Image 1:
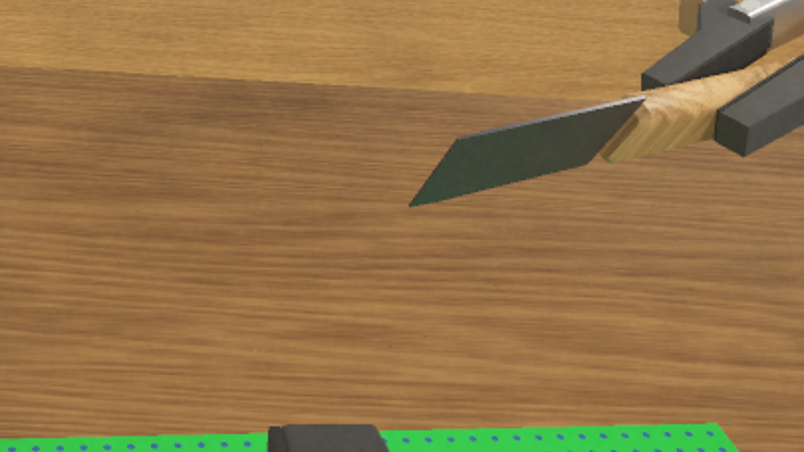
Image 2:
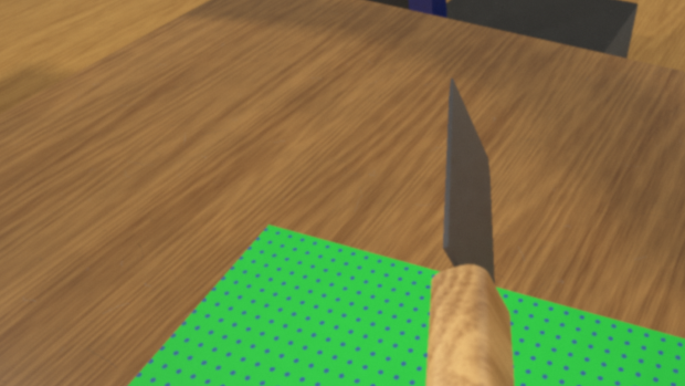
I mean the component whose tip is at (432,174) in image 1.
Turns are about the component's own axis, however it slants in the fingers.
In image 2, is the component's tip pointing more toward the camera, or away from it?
Away
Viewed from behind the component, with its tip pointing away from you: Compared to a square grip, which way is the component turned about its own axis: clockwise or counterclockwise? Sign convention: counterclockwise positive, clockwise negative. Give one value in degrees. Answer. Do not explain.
+21
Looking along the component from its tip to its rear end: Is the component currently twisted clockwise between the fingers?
Yes
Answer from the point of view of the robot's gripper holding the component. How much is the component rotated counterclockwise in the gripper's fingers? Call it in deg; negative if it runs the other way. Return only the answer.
+21
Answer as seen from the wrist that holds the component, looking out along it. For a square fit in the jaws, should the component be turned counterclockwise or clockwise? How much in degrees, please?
21° clockwise
